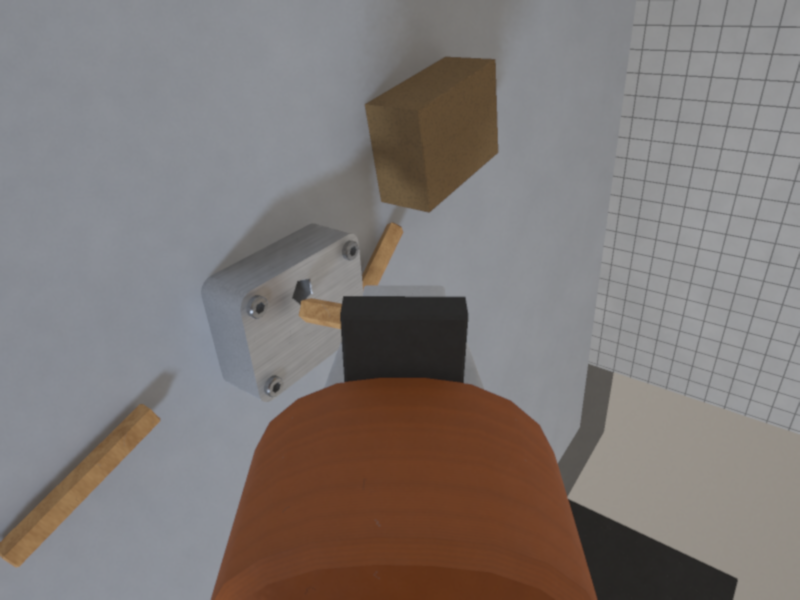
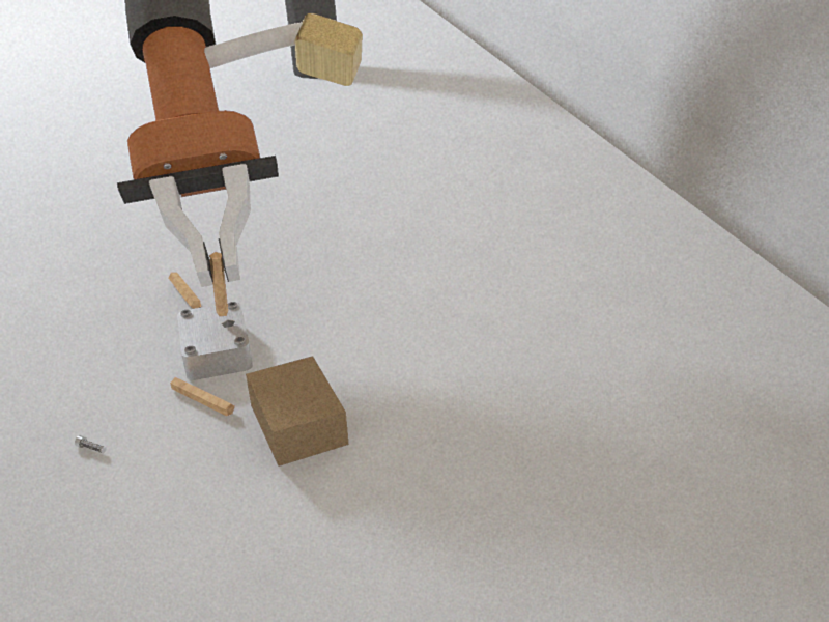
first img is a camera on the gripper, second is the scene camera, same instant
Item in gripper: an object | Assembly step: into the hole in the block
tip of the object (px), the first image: (304, 309)
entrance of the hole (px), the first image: (302, 291)
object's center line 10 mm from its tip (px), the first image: (331, 314)
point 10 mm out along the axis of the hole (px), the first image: (325, 299)
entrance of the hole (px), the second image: (228, 323)
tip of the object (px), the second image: (222, 313)
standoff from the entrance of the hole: 5.0 mm
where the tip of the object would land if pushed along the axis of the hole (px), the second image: (223, 320)
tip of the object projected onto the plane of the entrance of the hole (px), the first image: (293, 304)
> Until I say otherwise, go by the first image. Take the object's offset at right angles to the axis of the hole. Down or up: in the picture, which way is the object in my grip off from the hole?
down
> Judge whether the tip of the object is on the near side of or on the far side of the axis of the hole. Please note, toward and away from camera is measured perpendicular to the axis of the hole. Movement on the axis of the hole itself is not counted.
near side
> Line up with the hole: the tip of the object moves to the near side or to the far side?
far side
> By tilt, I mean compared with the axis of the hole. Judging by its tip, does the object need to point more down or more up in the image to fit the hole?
up
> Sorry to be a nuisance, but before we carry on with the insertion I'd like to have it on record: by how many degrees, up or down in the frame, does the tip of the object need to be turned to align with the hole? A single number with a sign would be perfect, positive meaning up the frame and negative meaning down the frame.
+8.5°
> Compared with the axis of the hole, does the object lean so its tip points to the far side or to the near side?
near side
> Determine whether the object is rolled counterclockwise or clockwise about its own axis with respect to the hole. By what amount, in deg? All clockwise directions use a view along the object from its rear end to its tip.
clockwise, 1.3 deg
